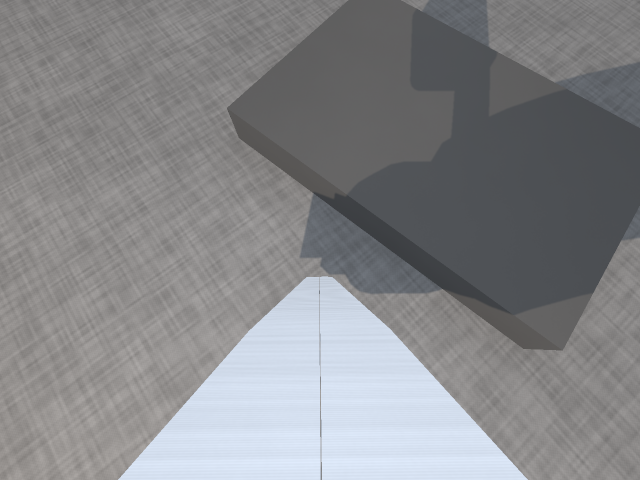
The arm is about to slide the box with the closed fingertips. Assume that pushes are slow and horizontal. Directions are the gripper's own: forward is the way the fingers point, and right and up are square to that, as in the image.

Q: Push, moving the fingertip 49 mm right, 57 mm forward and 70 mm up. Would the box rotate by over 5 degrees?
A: Yes.

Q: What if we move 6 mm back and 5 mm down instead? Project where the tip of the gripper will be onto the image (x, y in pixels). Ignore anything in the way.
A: [319, 297]

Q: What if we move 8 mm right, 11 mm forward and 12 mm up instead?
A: [336, 244]

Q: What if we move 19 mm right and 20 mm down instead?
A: [361, 317]
